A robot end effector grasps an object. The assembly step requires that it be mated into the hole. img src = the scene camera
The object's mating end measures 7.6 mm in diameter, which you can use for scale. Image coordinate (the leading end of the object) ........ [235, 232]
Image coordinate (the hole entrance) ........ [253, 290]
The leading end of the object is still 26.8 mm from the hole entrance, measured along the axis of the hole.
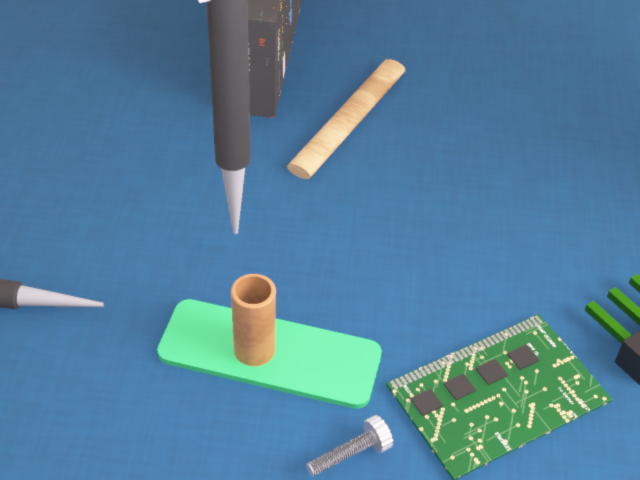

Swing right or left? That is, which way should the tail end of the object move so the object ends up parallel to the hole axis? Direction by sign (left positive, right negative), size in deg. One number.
0

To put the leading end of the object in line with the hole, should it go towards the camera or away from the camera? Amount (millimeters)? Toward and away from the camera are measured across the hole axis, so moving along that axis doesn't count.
Towards, 2.1 mm

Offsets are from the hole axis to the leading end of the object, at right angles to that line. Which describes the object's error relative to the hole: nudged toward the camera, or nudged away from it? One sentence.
It's nudged away from the camera.

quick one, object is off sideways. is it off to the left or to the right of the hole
to the left

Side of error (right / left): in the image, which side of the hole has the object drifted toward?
Left

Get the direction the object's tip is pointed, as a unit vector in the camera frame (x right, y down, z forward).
[-0.04, 0.67, 0.74]

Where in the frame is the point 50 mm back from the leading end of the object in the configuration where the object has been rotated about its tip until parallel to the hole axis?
[231, 113]

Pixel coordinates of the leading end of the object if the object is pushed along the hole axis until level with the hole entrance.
[237, 285]
